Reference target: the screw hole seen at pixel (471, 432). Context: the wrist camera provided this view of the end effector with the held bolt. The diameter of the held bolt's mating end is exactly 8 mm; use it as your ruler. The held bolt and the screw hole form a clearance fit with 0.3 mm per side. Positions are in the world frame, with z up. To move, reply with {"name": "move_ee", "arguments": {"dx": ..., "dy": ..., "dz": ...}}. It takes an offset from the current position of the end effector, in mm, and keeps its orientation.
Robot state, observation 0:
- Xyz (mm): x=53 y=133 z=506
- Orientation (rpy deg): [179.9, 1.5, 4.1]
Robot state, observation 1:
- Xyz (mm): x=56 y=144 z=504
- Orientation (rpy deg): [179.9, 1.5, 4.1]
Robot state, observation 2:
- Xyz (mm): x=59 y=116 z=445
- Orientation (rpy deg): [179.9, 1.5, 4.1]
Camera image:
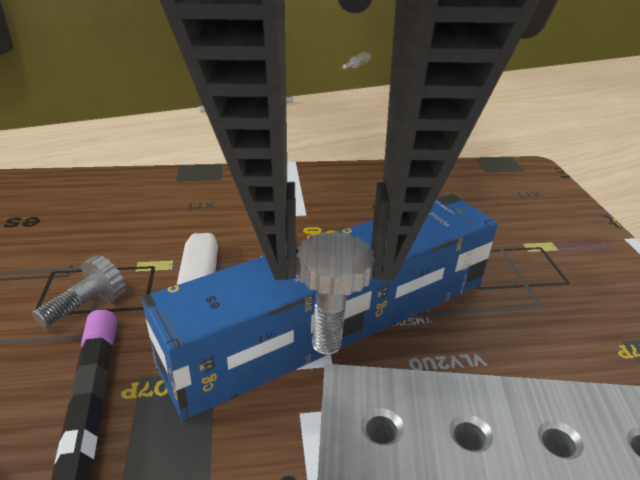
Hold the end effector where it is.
{"name": "move_ee", "arguments": {"dx": 0, "dy": 0, "dz": 0}}
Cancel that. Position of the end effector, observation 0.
x=53 y=133 z=506
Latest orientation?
[179.9, 1.5, 4.1]
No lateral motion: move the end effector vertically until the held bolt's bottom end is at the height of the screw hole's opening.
{"name": "move_ee", "arguments": {"dx": 0, "dy": 0, "dz": -14}}
